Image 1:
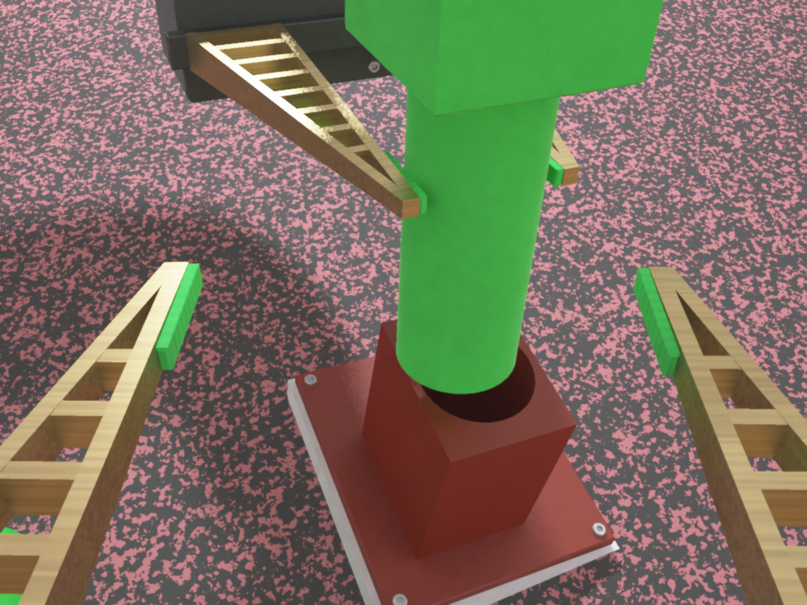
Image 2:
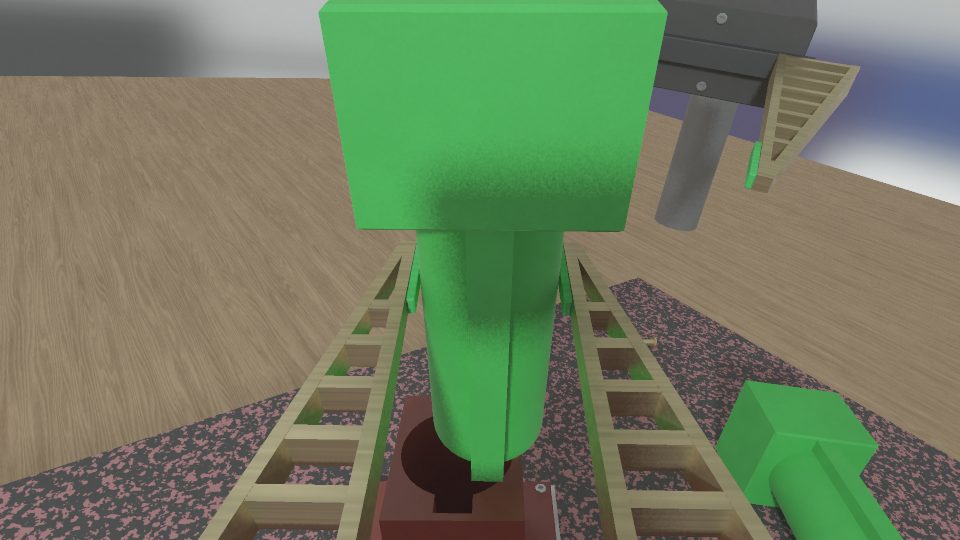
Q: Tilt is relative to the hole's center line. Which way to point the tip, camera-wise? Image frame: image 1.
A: Away from the camera.
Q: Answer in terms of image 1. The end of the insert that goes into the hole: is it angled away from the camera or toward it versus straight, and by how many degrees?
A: Toward the camera, 7°
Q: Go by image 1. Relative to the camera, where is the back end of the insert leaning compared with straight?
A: Away from the camera
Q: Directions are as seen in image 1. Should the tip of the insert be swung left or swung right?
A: It should be swung left.
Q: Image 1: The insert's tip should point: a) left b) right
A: a
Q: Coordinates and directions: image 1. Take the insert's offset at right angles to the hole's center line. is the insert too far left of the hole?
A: yes
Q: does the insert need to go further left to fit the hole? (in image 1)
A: no
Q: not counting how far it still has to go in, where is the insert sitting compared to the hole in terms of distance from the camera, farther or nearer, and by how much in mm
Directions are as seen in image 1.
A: nearer, 8.3 mm
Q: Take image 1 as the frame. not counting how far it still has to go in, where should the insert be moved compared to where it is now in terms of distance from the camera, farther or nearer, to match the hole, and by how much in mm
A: farther, 8.3 mm
